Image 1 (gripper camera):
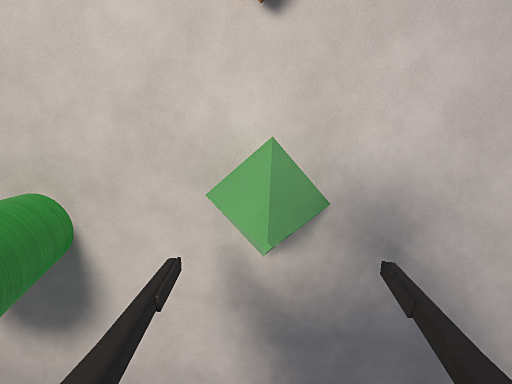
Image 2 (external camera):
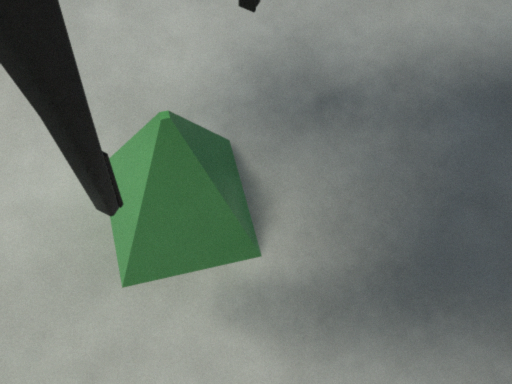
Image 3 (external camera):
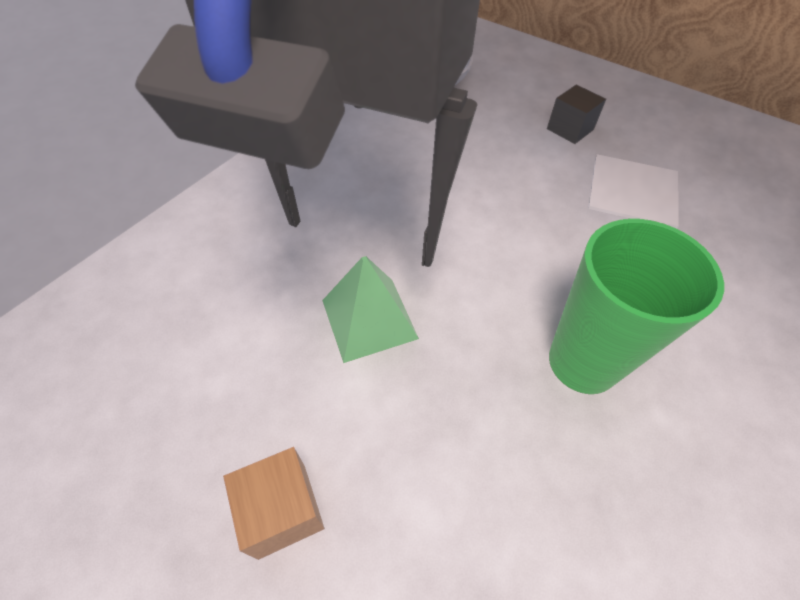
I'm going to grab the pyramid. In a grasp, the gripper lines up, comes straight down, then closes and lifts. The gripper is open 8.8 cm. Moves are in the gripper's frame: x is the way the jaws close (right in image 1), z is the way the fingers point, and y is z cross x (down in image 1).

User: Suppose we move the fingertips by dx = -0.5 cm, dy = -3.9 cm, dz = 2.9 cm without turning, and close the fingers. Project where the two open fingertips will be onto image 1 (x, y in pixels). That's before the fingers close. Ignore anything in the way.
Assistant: (181, 164) and (359, 165)

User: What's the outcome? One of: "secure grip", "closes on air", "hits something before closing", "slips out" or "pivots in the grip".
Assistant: closes on air
